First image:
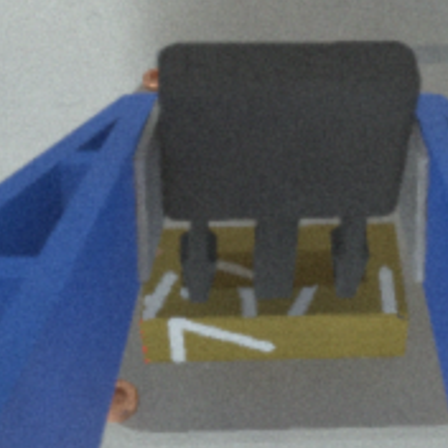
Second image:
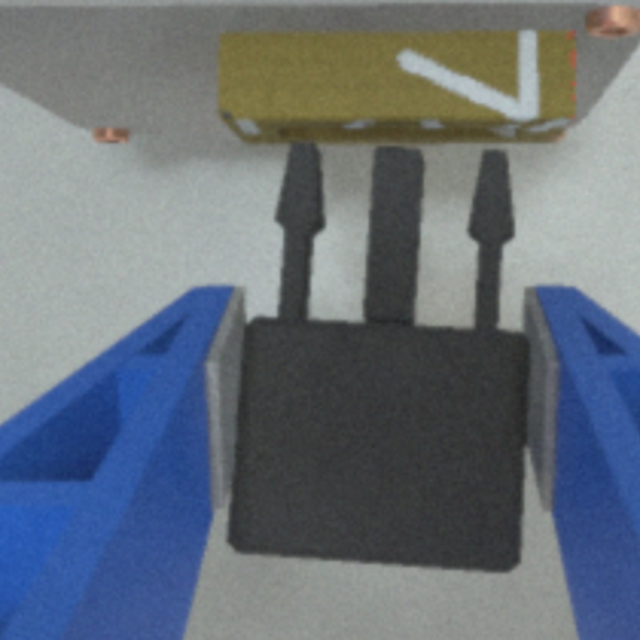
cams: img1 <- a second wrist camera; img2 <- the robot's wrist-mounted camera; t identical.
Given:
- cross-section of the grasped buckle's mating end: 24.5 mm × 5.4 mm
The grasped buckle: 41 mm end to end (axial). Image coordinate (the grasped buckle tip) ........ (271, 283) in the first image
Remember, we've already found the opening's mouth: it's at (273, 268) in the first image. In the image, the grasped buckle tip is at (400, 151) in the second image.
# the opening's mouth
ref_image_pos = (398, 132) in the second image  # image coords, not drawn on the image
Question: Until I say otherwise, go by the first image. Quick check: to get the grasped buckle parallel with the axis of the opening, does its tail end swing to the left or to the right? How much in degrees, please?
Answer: left, 3.5°

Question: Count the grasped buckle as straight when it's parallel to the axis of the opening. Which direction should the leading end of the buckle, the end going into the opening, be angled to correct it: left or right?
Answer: right

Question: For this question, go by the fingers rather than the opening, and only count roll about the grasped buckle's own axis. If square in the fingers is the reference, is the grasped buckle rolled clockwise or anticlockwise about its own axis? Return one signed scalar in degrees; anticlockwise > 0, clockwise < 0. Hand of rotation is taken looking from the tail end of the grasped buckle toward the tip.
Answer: +4.6

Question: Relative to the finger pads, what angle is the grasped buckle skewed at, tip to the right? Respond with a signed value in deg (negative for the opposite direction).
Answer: -3.6

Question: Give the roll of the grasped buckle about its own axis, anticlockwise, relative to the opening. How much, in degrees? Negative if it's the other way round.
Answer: +3.2

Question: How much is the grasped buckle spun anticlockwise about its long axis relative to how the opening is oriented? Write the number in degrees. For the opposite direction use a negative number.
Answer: +3.2

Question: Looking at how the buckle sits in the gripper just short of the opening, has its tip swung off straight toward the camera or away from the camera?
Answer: Its tip has swung 4.7° away from the camera.

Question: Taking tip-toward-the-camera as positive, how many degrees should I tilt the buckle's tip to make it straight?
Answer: 4.7 degrees

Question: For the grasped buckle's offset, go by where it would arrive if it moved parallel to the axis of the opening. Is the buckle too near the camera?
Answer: Yes
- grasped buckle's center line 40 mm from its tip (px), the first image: (290, 67)
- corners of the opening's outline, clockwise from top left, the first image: (182, 252), (363, 248), (367, 285), (179, 289)
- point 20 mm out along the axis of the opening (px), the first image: (271, 165)
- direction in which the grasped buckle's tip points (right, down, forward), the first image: [-0.06, 0.75, 0.66]
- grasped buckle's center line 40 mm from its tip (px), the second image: (374, 550)
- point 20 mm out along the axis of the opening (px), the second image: (398, 319)
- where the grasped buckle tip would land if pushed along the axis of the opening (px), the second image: (400, 125)
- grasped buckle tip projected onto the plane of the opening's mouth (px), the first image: (271, 296)

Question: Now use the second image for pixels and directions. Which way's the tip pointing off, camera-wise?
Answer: Away from the camera.

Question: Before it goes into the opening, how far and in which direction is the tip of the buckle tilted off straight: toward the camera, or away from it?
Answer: 4.6° away from the camera
